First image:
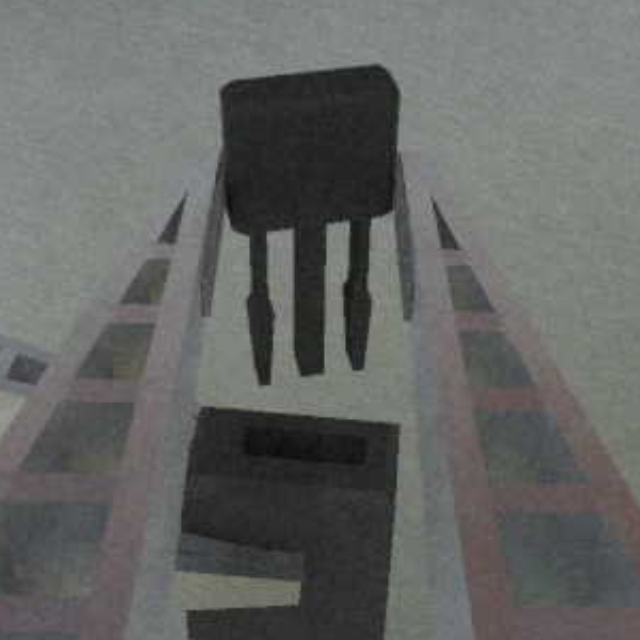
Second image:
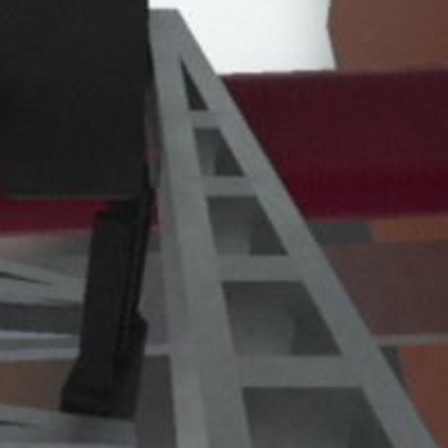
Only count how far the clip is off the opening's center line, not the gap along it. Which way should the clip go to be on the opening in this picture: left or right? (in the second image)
left
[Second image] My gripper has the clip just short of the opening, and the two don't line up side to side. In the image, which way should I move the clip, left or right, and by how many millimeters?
Left, 7.1 mm
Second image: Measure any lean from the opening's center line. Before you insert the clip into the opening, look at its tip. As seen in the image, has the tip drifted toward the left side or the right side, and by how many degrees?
The right side, 5 degrees
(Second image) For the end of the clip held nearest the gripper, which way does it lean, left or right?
left
